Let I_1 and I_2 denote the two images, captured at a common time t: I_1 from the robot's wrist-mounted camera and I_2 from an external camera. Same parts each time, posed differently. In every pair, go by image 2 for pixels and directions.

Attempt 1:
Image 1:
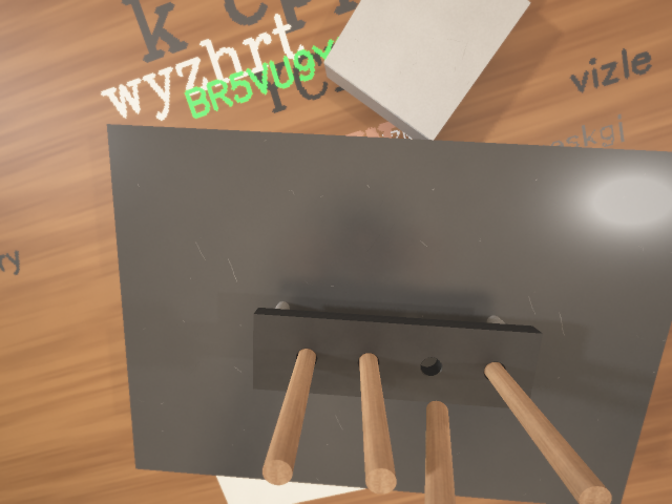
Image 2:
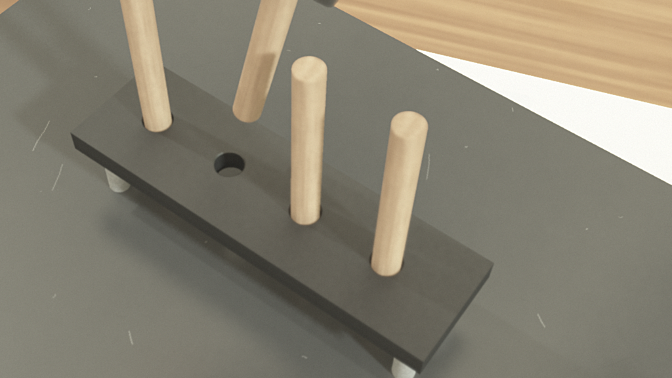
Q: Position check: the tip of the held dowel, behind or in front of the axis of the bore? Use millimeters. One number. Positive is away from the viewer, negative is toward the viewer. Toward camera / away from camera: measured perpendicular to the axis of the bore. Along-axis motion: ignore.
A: +3.7
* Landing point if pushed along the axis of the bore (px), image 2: (249, 148)

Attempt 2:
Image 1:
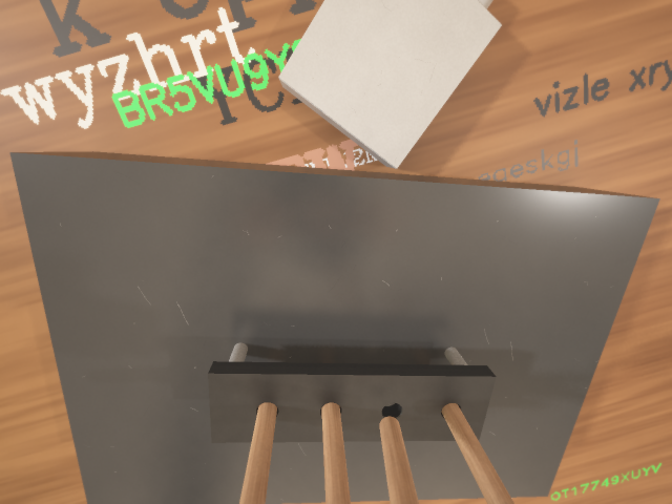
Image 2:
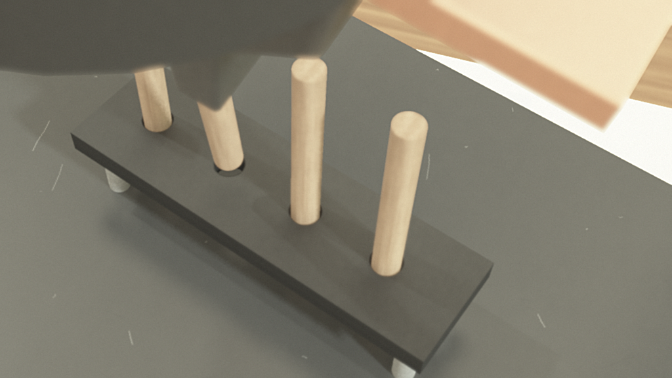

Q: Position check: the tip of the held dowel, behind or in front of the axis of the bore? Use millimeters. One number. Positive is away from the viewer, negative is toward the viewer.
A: -5.6
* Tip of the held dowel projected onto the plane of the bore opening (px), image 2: (230, 185)

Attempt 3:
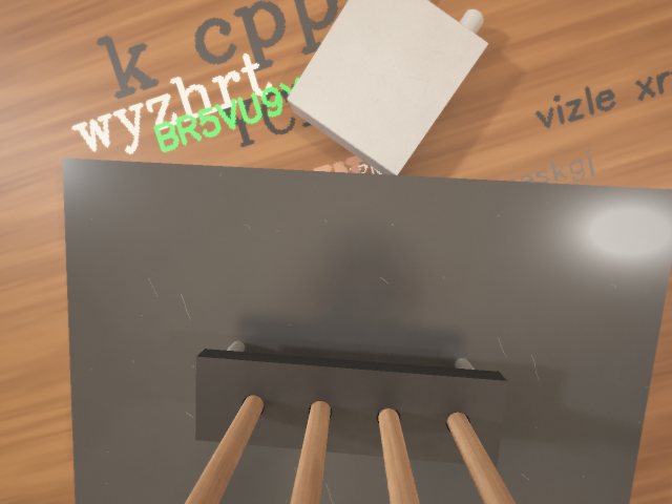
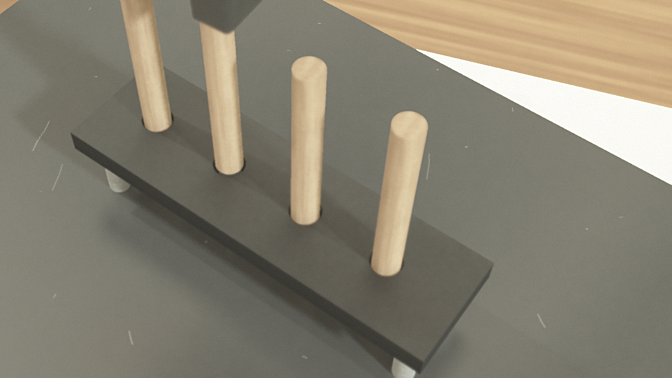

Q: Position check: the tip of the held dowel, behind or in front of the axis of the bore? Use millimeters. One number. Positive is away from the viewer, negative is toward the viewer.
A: +0.1
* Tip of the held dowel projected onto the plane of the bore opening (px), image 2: (229, 163)

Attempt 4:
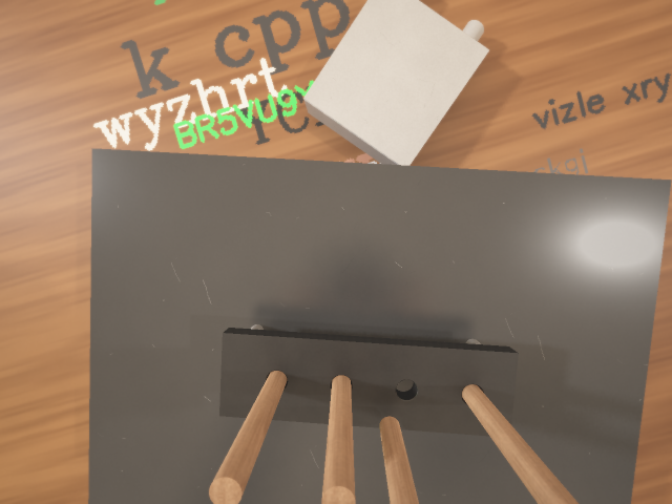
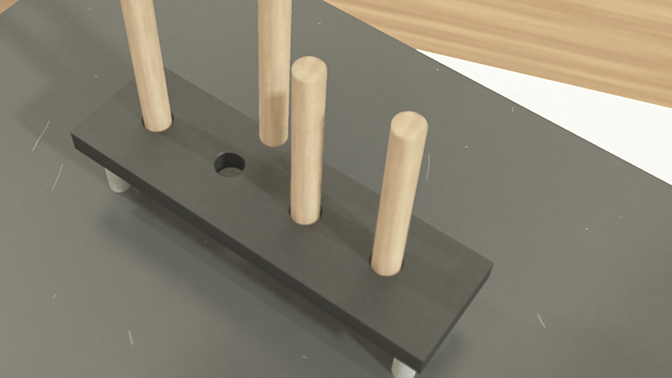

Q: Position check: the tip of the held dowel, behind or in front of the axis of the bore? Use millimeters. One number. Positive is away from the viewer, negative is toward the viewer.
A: +3.0
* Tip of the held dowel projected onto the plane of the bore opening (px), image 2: (273, 150)
